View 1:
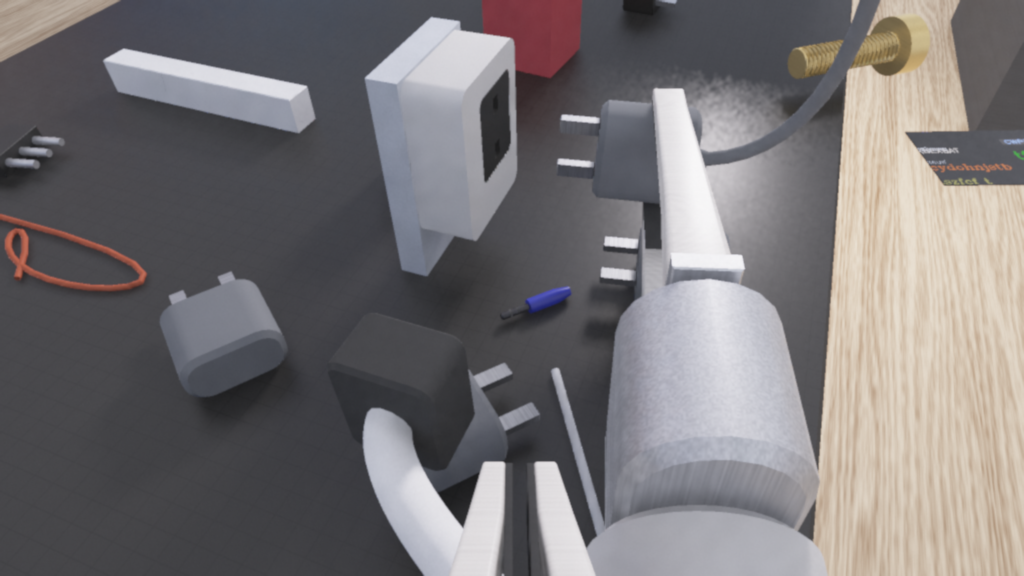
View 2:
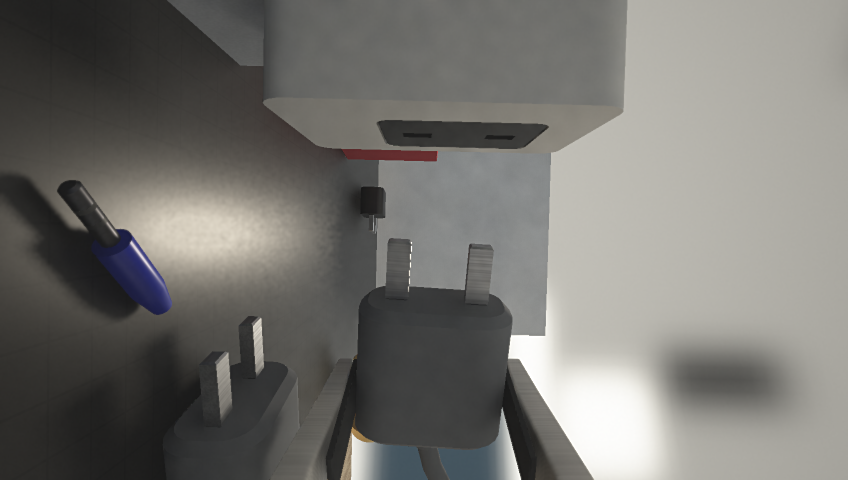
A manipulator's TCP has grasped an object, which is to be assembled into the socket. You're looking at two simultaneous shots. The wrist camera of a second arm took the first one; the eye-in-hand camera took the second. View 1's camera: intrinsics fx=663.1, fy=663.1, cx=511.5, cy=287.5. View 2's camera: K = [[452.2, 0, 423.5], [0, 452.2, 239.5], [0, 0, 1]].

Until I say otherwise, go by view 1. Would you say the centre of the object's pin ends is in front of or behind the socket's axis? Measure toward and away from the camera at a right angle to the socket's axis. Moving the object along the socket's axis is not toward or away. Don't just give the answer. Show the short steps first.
View 1: tip at [558, 146], socket at [496, 126]
View 2: tip at [440, 242], socket at [458, 136]
Let g be the gap along the axis, d the offset away from view 1's camera, and s the offset downward in view 1
s ≈ 3.1 mm
In view 1 it looks 27.7 mm out along the axis: 0.94 g + 0.34 d = 27.7
In view 2 it looks -4.0 mm across the axis (right is positive): -0.61 d - 0.79 s = -4.0
Solving: g = 28.5 mm, d = 2.5 mm
Answer: behind

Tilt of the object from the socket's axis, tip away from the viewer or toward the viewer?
toward

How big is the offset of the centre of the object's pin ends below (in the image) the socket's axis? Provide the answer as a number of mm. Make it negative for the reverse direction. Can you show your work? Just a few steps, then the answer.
Tip at [558, 146], socket at [496, 126]
Gap along the axis ≈ 28.6 mm
Pushed straight in, it lands at [497, 134]
Its miss has a component of 7.3 px toward the bottom of the picture
Scale that way ≈ 2.33 px/mm
Offset = 7.3 / 2.33 = 3.1 mm
Answer: 3.1

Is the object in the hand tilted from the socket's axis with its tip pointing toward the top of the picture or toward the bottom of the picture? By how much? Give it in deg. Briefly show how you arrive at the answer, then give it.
Tip at [558, 146]
30 mm back along its center line: [628, 152]
If it were straight, that would be at [626, 159]
The difference has a component of 6.7 px toward the top of the picture
At about 2.42 px/mm, that's 6.7 / 2.42 = 2.8 mm
Its tail end leans asin(2.8 / 30) = 5° that way, so its tip points toward the bottom of the picture
Answer: down, 5°
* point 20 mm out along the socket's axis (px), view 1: [539, 134]
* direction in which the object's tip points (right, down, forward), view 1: [-0.99, -0.11, 0.08]
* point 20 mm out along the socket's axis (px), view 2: [456, 211]
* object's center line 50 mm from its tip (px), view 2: [428, 404]
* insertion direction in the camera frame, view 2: [0.03, -1.00, -0.02]
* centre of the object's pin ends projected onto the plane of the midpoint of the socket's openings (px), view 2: [443, 136]

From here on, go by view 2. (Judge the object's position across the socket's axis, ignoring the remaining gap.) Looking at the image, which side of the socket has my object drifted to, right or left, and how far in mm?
Left, 4.0 mm

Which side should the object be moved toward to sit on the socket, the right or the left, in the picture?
right
